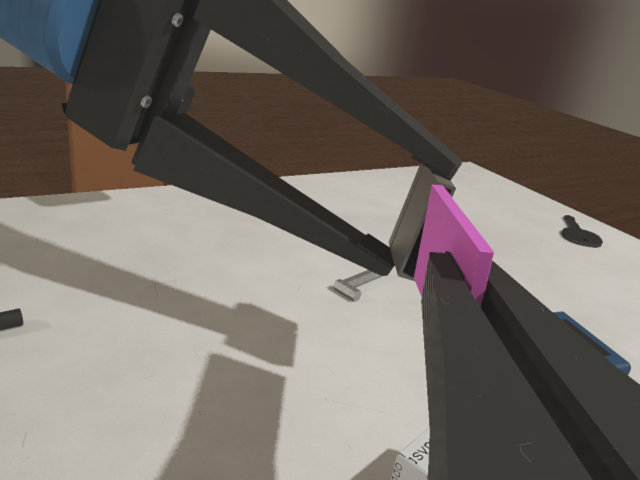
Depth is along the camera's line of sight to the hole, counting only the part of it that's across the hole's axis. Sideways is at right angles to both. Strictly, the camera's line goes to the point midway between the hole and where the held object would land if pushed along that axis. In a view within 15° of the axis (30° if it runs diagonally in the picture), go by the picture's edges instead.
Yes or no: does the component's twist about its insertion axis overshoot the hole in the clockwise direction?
No
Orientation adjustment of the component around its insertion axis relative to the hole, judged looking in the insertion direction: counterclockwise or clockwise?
clockwise
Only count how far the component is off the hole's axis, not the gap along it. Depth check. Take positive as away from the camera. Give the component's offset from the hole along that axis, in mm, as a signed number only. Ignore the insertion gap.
-3
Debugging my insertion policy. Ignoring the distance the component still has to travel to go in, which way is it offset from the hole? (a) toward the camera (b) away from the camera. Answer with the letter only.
a
